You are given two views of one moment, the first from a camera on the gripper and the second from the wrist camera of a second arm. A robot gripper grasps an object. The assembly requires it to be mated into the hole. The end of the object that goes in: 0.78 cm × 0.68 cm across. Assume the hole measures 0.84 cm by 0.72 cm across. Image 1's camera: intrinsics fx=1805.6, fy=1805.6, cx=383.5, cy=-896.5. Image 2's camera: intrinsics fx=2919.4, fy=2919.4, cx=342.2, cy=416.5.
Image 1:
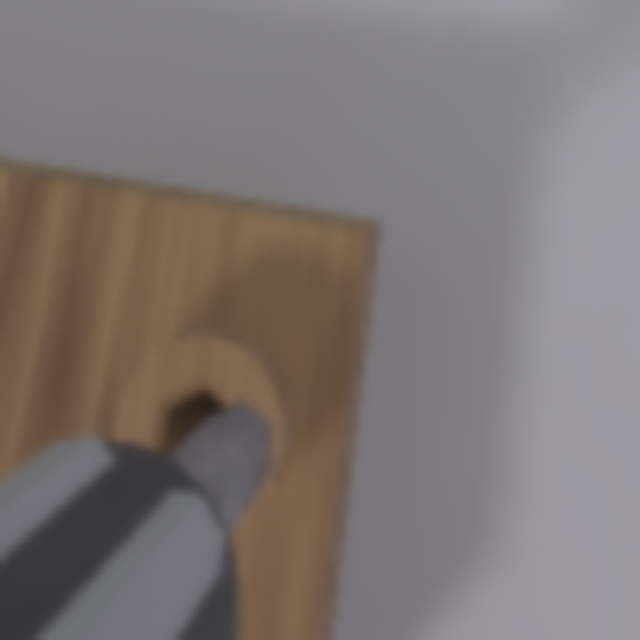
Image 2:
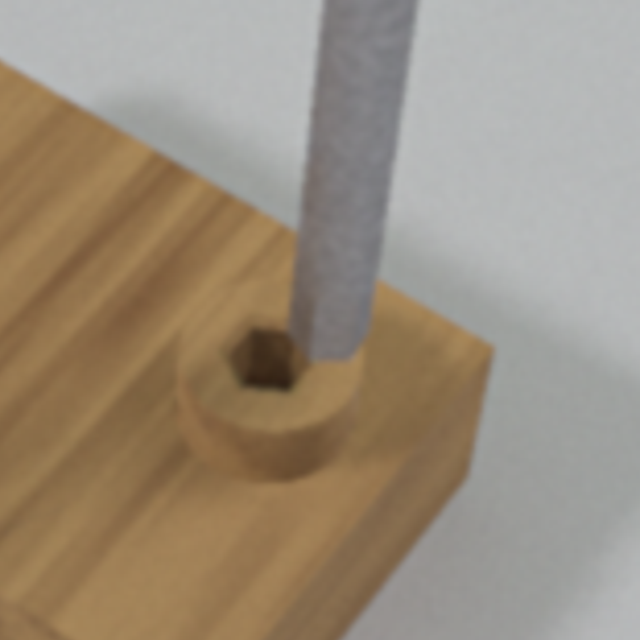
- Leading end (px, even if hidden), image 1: x=240, y=445
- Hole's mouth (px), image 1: x=197, y=437
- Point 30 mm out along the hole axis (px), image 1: x=146, y=490
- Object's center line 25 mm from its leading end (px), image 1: x=203, y=490
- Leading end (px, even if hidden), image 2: x=327, y=334
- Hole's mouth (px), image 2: x=271, y=353
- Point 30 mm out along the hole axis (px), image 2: x=290, y=158
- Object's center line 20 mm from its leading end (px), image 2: x=344, y=203
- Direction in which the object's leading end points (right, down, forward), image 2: [-0.08, 0.55, 0.83]
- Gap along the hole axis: 6.7 mm
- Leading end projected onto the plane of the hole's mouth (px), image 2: x=322, y=374
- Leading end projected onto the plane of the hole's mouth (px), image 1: x=248, y=435
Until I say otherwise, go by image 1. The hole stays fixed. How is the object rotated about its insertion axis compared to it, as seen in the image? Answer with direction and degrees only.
counterclockwise 8 degrees
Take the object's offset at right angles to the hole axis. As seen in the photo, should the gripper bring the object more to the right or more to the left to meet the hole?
It should bring it more to the left.
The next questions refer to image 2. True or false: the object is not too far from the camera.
True
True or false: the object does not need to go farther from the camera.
False
